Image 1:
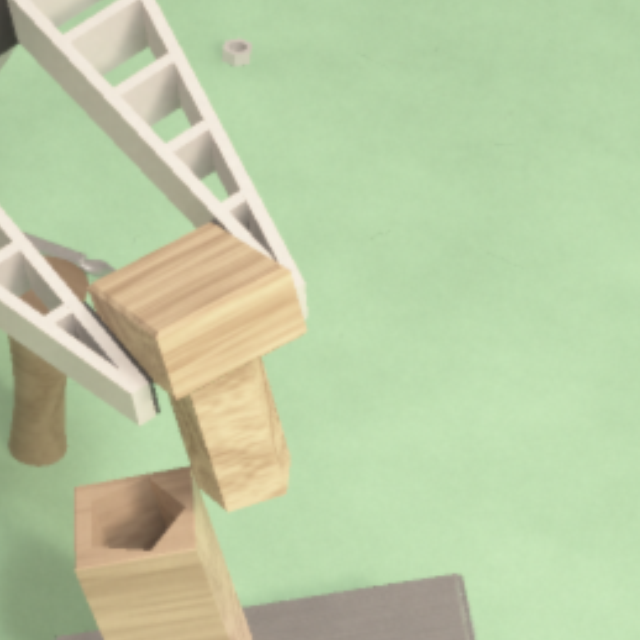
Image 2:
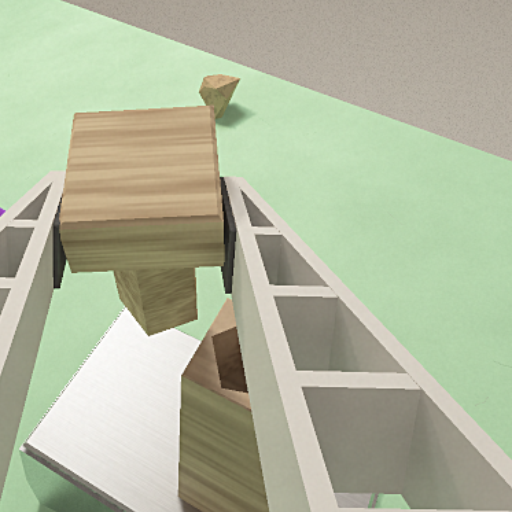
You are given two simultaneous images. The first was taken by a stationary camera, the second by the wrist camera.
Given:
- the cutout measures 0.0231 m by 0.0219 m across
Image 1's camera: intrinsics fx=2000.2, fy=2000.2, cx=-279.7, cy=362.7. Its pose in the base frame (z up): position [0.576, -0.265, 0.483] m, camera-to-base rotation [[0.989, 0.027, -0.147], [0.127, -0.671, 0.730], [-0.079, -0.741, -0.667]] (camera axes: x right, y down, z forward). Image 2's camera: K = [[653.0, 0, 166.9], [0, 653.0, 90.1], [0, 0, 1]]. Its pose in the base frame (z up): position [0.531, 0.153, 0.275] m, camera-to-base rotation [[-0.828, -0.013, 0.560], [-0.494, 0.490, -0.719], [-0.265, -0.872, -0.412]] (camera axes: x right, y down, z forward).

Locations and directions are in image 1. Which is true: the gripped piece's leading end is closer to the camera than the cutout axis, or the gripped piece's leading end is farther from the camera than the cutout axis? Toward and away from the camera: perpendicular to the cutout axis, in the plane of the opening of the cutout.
closer
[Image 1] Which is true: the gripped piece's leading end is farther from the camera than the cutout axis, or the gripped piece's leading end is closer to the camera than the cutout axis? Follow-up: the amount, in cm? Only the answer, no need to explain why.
closer, 0.59 cm
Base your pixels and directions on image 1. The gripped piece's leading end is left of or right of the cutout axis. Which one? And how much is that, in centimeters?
right, 2.64 cm
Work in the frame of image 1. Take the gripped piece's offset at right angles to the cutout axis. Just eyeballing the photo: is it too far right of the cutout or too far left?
It's too far right.
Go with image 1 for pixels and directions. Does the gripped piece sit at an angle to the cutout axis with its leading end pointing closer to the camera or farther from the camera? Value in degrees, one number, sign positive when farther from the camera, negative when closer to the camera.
-9
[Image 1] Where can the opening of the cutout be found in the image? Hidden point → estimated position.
[133, 516]
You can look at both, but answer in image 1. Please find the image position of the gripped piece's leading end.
[247, 480]
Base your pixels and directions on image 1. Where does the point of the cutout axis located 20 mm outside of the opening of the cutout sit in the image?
[110, 456]
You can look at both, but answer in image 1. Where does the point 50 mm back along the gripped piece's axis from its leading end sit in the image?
[190, 294]
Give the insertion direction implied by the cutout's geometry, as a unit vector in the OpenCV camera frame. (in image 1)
[0.38, 0.71, 0.59]
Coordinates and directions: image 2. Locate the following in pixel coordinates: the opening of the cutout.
[255, 357]
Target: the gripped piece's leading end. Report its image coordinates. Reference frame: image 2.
[162, 297]
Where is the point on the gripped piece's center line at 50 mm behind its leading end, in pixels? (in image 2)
[143, 174]
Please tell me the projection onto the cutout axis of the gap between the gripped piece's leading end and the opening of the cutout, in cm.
0.54 cm
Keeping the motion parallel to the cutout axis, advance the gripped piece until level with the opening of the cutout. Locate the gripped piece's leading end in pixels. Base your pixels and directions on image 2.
[162, 310]
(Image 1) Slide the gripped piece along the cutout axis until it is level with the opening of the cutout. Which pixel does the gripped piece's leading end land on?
[252, 497]
